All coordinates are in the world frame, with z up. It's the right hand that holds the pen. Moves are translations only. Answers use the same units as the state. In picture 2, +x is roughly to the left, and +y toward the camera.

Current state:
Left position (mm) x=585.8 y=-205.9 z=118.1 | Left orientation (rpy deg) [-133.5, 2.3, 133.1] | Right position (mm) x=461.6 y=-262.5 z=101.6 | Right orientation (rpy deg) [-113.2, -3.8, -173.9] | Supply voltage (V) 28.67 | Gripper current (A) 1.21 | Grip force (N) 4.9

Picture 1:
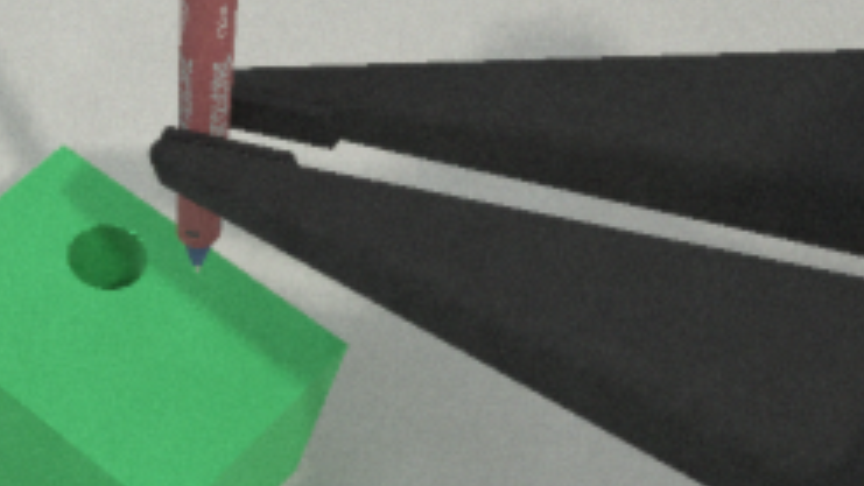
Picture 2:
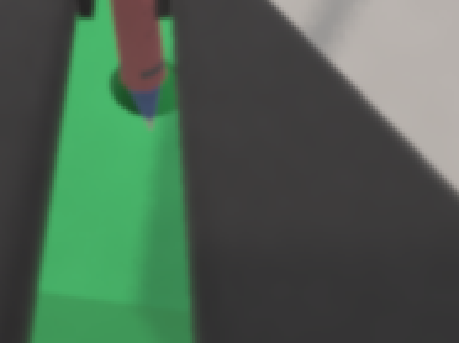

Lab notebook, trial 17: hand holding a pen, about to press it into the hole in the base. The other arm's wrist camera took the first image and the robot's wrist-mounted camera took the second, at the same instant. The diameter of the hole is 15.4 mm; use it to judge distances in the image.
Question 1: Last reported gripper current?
1.21 A
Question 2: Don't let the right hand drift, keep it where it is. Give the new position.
x=461.6 y=-262.5 z=101.6
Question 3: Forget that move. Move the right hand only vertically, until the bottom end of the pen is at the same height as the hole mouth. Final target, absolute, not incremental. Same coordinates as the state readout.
x=461.6 y=-262.5 z=90.3
